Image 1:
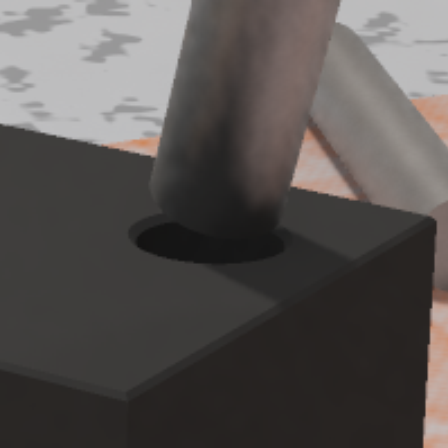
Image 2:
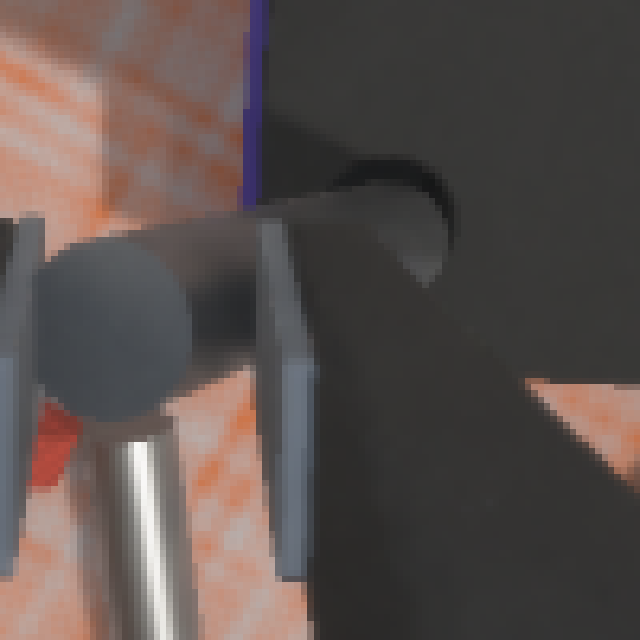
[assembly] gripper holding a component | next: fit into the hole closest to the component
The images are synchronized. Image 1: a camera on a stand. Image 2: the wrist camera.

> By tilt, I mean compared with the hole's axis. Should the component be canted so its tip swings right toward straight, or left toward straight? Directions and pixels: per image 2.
Left
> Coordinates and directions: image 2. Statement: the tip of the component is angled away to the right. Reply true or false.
true
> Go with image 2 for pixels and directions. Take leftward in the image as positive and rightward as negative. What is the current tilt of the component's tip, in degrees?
-17.1°
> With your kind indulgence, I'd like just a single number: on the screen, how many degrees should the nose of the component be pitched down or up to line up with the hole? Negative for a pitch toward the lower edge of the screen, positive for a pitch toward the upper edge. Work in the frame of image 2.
+9.4°
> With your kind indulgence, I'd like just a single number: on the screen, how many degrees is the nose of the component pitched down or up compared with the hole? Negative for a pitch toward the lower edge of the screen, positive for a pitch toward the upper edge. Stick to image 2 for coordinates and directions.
-9.4°
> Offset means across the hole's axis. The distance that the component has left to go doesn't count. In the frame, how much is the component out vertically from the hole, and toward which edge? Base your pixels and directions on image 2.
1.2 mm, toward the bottom edge
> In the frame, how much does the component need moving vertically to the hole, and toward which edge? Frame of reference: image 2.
1.2 mm, toward the top edge
